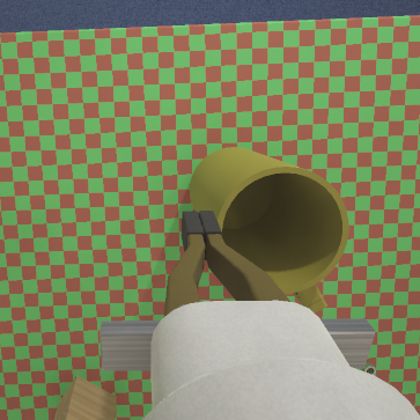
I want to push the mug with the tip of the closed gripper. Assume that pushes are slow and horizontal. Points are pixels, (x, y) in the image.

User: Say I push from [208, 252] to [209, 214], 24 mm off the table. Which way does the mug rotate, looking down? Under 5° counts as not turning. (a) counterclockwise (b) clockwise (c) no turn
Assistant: b

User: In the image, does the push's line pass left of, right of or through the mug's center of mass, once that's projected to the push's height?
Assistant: Left of it

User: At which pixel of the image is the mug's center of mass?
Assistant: [253, 211]
